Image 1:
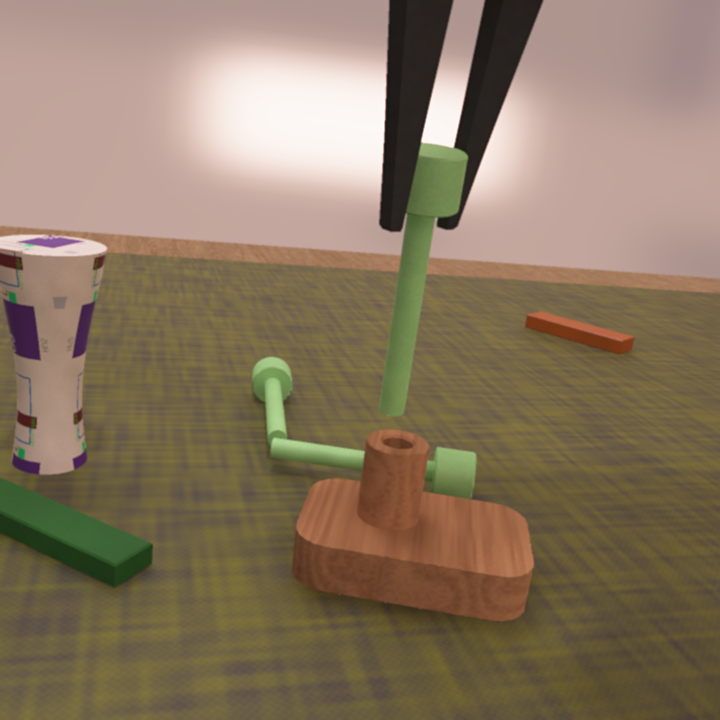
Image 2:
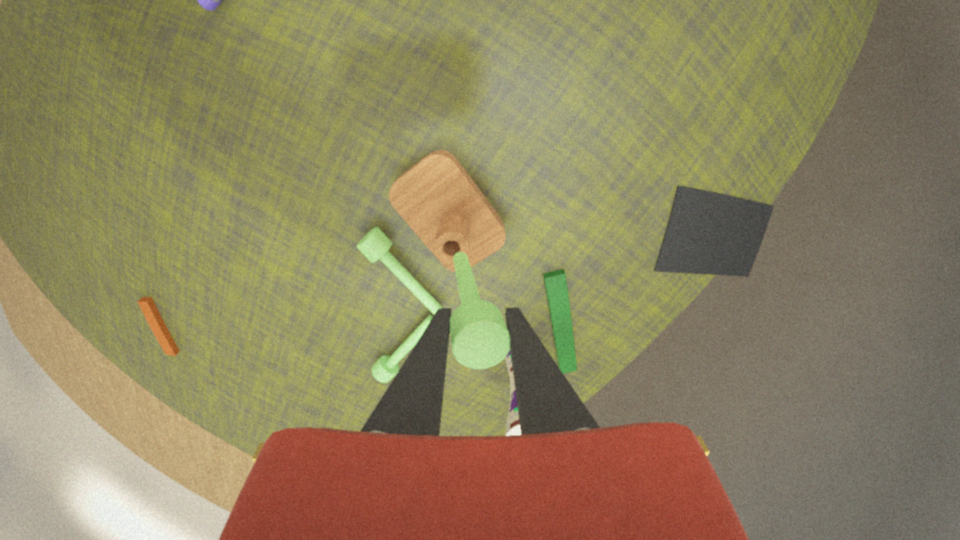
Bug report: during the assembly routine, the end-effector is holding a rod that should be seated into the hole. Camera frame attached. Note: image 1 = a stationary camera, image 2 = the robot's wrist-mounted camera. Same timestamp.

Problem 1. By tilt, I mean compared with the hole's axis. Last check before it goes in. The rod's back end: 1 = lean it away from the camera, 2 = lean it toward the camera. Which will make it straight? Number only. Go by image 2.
1

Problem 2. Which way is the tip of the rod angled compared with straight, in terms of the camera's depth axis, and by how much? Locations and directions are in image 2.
Away from the camera, 7°

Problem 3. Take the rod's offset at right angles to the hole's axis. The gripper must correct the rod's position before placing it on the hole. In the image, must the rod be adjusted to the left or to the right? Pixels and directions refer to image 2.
To the left

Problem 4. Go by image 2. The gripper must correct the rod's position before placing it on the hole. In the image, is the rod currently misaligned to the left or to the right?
To the right

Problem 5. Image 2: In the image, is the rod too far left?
No

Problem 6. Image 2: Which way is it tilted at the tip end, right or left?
left

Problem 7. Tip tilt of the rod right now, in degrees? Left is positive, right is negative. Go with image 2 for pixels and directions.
+6°

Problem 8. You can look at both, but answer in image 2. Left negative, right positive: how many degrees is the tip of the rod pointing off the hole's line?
-6°
